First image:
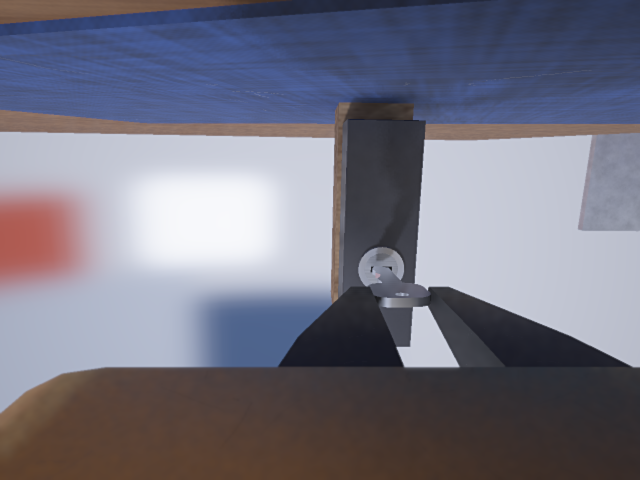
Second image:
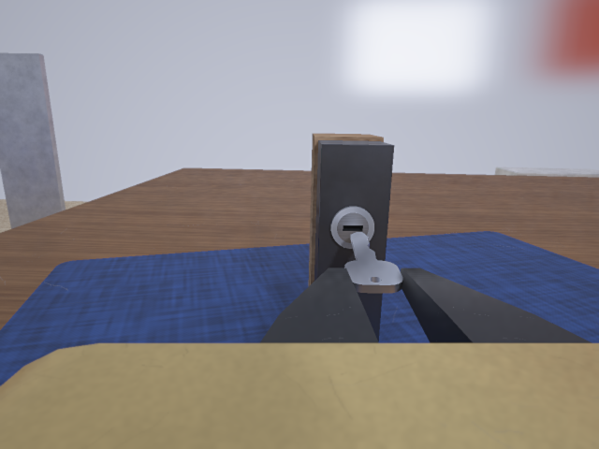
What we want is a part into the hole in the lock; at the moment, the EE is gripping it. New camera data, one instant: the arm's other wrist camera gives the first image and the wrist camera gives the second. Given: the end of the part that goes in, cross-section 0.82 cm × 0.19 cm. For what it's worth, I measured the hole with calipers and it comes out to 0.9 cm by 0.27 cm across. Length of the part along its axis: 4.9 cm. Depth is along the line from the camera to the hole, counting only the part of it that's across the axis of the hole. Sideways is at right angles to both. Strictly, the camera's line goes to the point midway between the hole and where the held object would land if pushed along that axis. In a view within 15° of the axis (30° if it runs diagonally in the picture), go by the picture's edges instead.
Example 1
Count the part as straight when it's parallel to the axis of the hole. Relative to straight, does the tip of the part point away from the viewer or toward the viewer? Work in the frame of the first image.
away
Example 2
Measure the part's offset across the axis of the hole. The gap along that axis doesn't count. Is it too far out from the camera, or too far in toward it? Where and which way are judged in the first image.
Too far in toward the camera, 2 mm.
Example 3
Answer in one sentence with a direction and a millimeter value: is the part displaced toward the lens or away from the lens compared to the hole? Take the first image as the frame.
It is displaced 2 mm toward the lens.
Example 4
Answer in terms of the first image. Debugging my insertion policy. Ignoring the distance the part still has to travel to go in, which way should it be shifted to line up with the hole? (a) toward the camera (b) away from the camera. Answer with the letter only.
b
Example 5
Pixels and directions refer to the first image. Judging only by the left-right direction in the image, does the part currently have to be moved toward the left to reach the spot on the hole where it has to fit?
No
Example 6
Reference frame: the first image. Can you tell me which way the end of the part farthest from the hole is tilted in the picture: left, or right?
Right
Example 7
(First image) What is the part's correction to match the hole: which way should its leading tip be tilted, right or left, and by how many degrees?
Right, 3.3 degrees
